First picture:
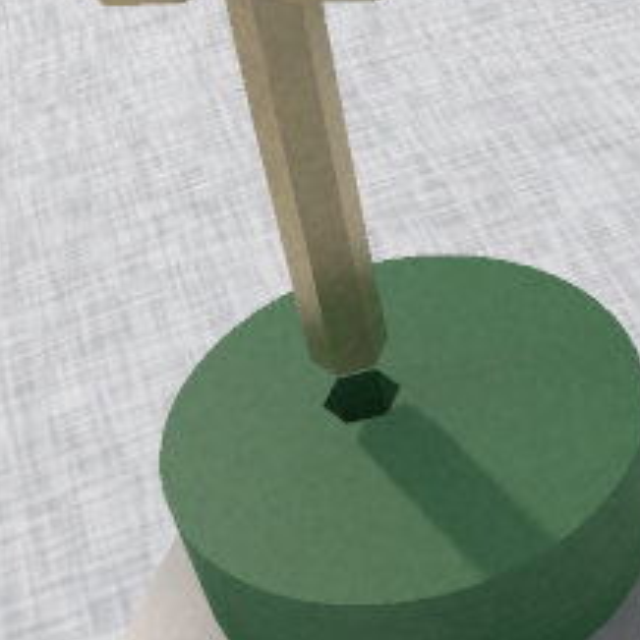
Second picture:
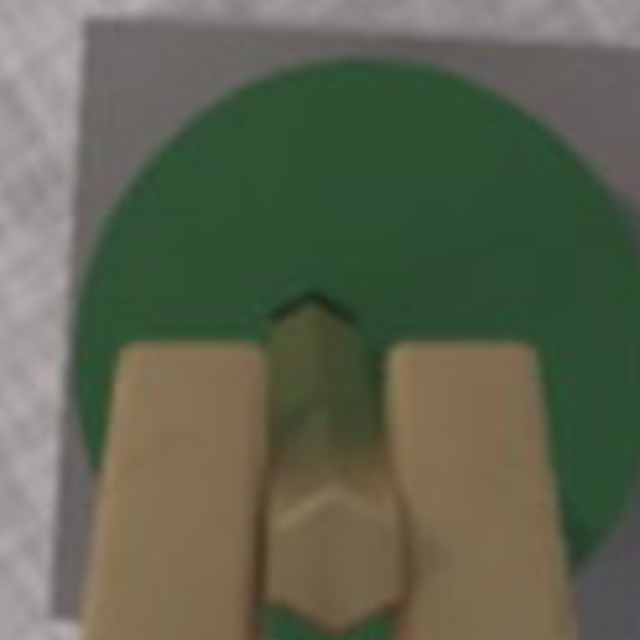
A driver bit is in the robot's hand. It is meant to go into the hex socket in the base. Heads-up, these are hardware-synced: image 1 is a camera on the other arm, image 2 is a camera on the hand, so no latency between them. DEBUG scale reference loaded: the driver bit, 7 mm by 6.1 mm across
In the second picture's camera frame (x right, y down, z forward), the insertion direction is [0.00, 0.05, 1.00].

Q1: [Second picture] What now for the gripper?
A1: Twist the driver bit 3° clockwise, as seen from its rear end. Then slide it straight in.
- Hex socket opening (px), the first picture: [361, 395]
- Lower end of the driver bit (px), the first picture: [350, 352]
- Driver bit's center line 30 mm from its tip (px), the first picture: [286, 61]
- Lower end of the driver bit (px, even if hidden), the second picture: [311, 349]
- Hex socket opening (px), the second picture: [313, 340]
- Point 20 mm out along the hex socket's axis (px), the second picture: [311, 383]
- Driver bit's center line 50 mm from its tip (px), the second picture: [327, 493]
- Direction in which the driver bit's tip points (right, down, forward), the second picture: [-0.02, 0.05, 1.00]
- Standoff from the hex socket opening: 5.2 mm
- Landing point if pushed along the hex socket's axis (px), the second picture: [312, 339]
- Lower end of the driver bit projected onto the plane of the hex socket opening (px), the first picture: [361, 395]

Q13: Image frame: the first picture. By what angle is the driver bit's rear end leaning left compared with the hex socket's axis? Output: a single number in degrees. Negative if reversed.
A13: -1
